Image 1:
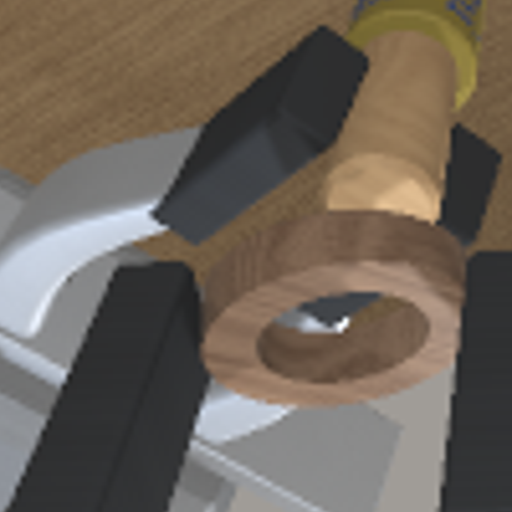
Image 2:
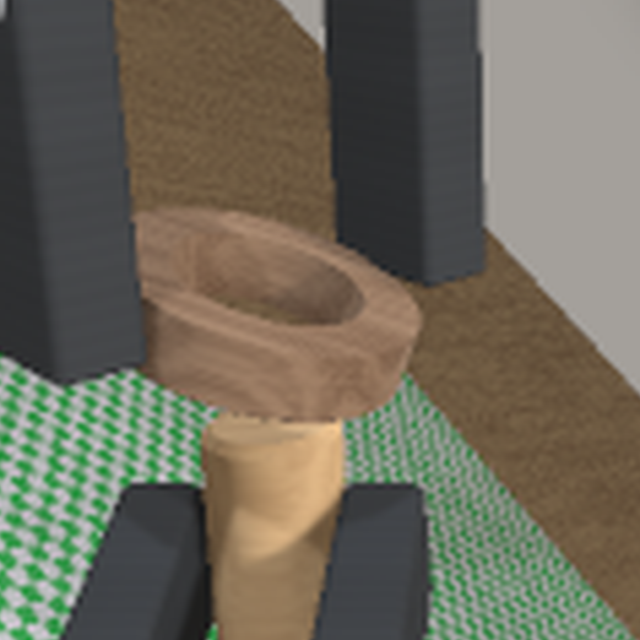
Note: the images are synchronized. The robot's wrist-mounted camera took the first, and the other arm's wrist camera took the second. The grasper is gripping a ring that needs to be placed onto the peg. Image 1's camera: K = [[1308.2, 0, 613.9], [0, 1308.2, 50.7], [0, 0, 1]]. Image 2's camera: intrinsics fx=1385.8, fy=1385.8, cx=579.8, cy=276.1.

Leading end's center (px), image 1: (339, 286)
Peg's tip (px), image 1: (379, 207)
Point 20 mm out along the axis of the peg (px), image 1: (354, 323)
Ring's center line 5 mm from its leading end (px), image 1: (342, 323)
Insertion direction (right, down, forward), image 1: [-0.02, -0.54, 0.84]
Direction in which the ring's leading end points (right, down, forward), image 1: [-0.22, -0.73, 0.64]
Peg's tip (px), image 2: (270, 421)
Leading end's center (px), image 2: (249, 341)
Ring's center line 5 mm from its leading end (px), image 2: (262, 296)
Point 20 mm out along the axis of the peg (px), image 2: (257, 236)
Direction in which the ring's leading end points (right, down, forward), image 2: [-0.34, 0.88, 0.32]
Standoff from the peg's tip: 10.5 mm
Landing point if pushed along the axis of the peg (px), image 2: (256, 439)
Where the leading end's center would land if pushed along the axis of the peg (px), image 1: (352, 227)
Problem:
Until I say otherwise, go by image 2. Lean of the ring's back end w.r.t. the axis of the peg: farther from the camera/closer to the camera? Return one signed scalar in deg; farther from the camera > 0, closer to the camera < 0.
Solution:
-8
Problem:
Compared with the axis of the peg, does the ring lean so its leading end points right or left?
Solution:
Left
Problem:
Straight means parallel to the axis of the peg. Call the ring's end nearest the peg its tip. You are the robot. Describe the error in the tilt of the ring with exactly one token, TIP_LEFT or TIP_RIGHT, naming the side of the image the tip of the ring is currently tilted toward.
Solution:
TIP_LEFT
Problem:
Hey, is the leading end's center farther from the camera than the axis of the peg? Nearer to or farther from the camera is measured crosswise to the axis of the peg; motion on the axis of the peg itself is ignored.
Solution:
No
